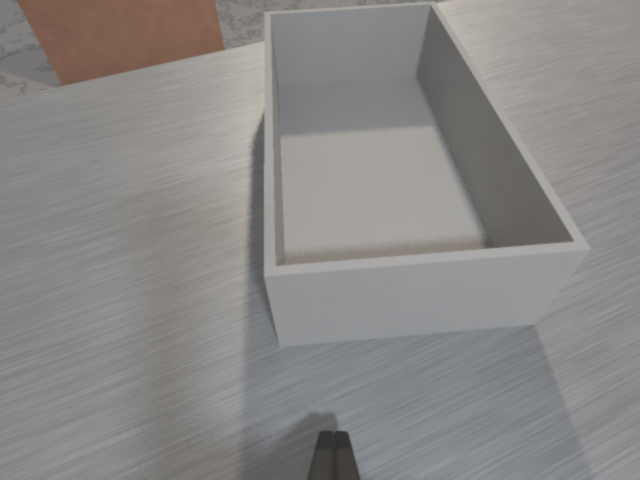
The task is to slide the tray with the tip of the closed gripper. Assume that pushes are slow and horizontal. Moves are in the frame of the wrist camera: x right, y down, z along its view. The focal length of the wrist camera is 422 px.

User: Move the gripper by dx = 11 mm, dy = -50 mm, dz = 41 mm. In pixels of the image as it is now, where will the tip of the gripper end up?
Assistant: (355, 282)

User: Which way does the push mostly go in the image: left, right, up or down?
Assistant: up

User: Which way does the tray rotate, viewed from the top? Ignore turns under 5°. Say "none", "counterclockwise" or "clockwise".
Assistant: none

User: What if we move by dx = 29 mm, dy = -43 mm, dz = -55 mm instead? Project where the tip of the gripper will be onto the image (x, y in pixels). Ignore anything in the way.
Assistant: (470, 356)

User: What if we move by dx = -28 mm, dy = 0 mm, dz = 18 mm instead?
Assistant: (262, 414)
